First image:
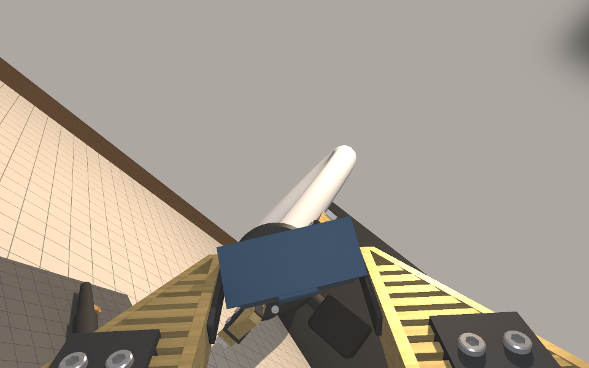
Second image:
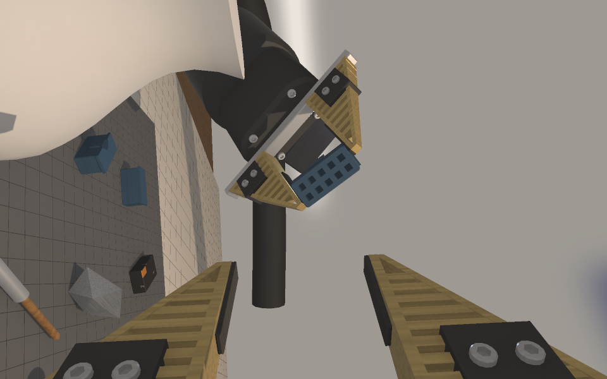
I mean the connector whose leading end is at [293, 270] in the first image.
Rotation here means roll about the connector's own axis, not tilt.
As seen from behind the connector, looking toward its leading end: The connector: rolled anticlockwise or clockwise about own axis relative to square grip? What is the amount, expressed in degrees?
anticlockwise, 10.2°
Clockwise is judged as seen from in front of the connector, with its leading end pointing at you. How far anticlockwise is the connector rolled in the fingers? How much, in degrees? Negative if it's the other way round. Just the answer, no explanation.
-10.2
